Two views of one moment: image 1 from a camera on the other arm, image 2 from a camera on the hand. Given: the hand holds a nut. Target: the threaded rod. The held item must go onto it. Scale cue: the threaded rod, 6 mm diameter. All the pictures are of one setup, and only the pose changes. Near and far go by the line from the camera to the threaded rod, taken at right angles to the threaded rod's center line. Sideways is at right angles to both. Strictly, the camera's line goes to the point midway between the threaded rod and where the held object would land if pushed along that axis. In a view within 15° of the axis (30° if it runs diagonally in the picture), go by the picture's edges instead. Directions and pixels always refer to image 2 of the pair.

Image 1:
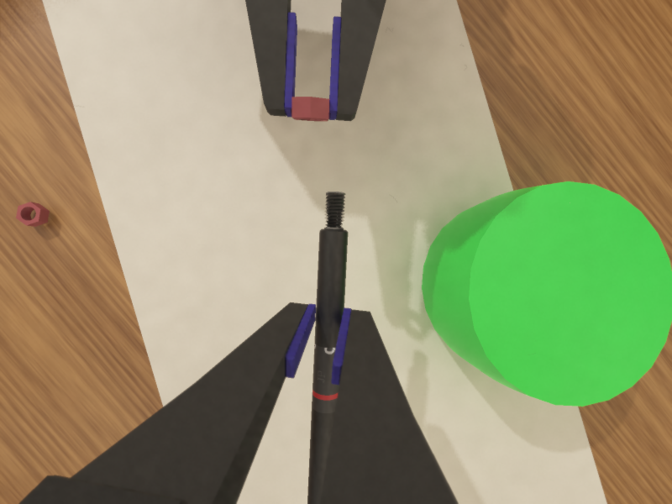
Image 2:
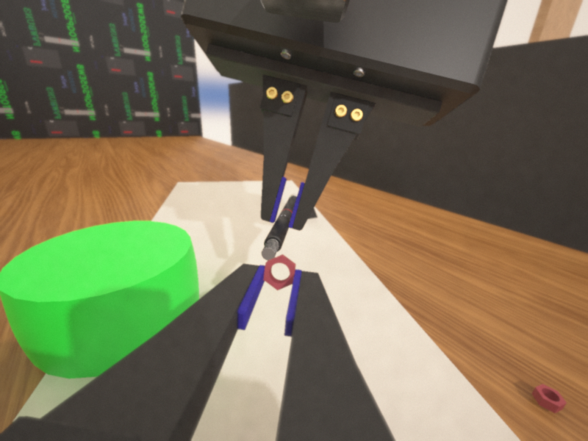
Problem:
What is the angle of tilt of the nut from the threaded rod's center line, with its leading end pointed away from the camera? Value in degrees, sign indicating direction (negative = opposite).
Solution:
+17
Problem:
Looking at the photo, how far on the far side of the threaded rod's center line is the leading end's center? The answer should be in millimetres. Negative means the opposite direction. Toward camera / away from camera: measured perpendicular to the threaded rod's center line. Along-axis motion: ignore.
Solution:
-5.5

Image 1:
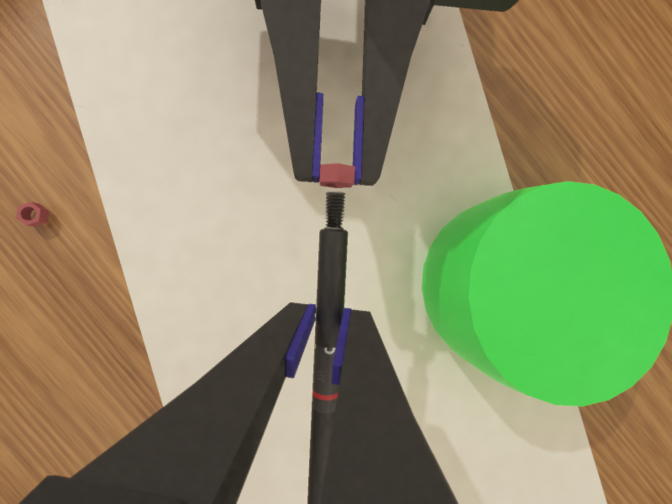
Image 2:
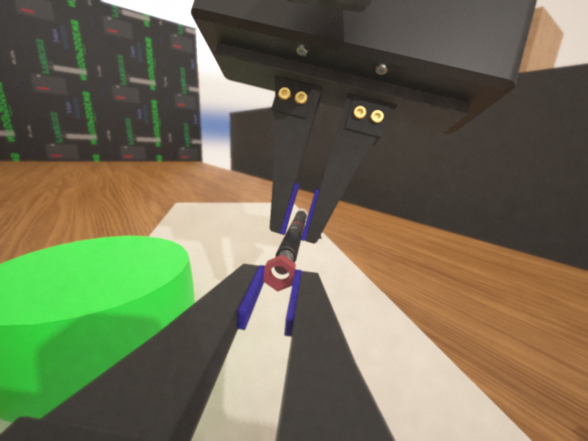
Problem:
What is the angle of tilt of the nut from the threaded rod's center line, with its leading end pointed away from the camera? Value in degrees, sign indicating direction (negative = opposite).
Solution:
0
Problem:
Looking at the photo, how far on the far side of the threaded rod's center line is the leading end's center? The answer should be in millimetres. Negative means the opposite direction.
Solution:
+0.2
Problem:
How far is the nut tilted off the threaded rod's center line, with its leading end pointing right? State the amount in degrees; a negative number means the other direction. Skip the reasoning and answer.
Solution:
0
